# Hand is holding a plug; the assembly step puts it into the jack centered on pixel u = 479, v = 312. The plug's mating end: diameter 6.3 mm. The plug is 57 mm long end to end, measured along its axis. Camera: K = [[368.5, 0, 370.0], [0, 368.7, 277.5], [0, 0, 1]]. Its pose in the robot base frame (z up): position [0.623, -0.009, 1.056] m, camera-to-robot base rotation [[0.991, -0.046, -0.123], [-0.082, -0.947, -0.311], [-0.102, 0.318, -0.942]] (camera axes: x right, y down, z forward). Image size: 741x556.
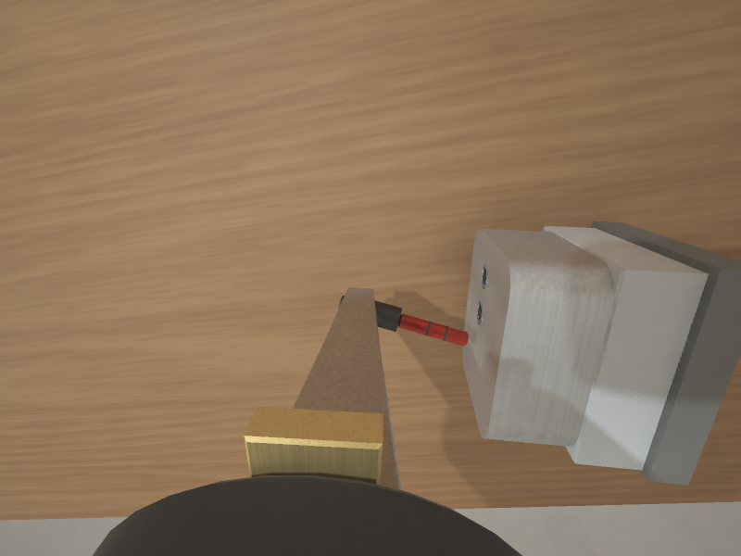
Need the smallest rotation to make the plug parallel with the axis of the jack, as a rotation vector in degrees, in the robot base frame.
[1, 6, 10]
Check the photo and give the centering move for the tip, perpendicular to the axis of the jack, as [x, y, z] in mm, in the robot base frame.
[1.0, 8.7, -9.7]
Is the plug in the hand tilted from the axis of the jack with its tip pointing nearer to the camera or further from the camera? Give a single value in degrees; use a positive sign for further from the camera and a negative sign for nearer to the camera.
-1
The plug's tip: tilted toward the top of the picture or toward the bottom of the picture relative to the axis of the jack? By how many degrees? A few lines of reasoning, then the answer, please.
Tip at (467, 339)
50 mm back along its center line: (355, 307)
If it were straight, that would be at (350, 331)
The difference has a component of 24.1 px toward the top of the picture
At about 2.29 px/mm, that's 24.1 / 2.29 = 10.5 mm
Its rear end leans asin(10.5 / 50) = 12° that way, so its tip points toward the bottom of the picture
Final answer: 12° down
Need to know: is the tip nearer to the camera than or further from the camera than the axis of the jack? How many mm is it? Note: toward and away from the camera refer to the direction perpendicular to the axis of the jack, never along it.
5.0 mm nearer
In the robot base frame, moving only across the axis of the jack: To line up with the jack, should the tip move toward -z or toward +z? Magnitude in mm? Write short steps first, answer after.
Move toward the bottom of the picture ≈ -12.0 mm, along [-0.10, -0.90, 0.43]
Move further from the camera ≈ 5.0 mm, along [-0.05, -0.42, -0.90]
z: -12.0 × 0.43 + 5.0 × -0.9 = -9.7 mm
Final answer: 9.7 mm -z
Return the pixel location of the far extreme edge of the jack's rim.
(478, 312)
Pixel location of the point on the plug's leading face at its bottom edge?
(465, 344)
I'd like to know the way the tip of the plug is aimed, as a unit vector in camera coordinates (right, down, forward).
[0.96, 0.26, -0.13]
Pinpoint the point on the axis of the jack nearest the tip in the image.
(466, 311)
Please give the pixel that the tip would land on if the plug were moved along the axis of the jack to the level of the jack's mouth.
(481, 340)
